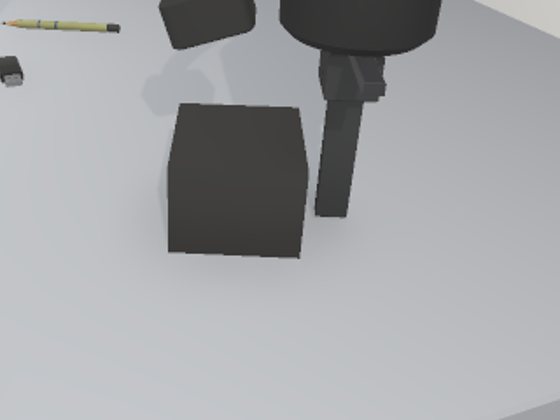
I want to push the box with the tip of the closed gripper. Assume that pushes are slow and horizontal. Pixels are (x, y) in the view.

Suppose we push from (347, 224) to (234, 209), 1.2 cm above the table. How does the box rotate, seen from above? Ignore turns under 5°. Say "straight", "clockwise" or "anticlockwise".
clockwise
